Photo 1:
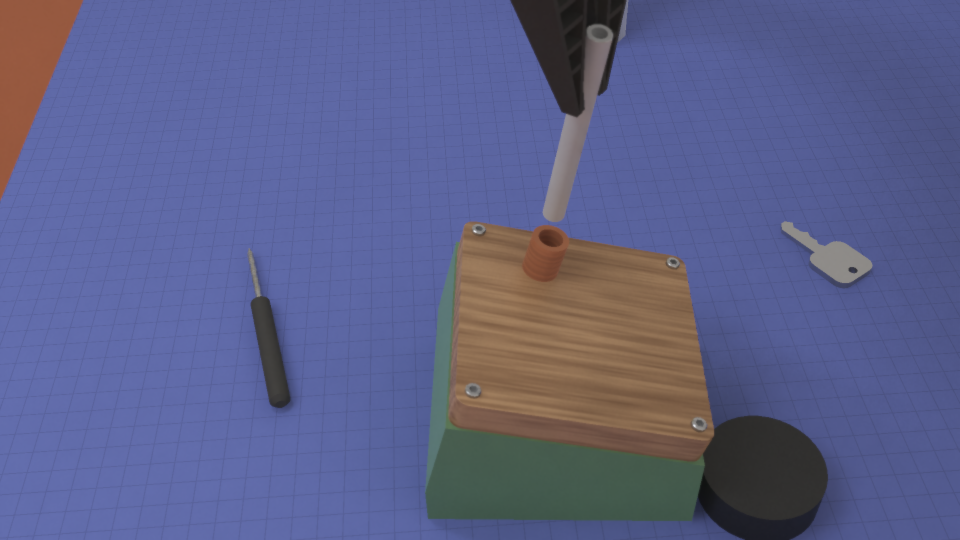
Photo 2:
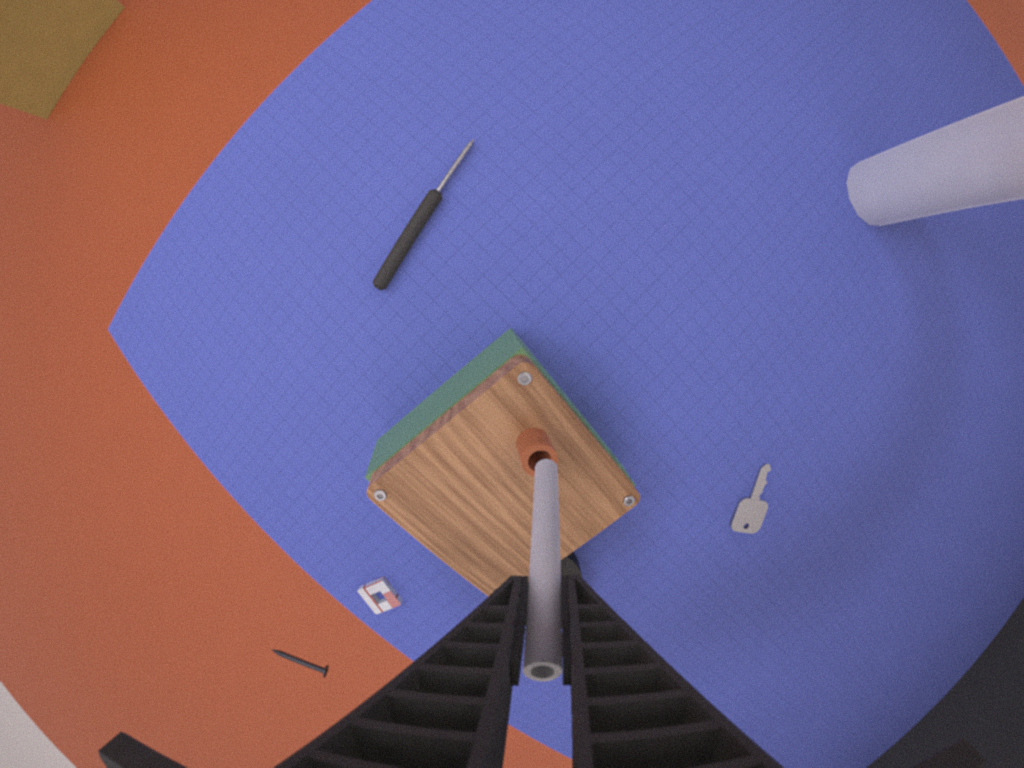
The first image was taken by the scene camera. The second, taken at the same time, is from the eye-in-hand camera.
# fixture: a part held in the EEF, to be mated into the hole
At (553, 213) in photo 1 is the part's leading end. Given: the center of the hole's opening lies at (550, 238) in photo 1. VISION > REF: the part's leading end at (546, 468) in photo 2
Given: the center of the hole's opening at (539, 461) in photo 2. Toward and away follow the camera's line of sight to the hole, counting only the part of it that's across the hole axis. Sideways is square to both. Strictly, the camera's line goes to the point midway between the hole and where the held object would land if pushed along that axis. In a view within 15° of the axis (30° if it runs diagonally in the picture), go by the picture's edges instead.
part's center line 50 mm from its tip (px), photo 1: (579, 111)
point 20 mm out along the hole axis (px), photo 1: (566, 195)
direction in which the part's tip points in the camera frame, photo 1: [-0.10, 0.58, 0.81]
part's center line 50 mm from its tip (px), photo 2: (545, 569)
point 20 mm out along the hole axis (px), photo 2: (551, 489)
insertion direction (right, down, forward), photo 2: [-0.12, -0.30, 0.95]
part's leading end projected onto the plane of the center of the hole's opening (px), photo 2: (540, 455)
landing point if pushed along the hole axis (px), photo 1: (546, 234)
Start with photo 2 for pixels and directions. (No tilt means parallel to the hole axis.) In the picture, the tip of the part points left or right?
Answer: right
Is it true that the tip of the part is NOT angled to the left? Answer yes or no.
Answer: yes
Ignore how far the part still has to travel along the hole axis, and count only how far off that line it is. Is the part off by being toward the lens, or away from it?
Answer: Toward the lens, 2.1 mm.
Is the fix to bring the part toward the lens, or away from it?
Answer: Away from the lens, 2.1 mm.
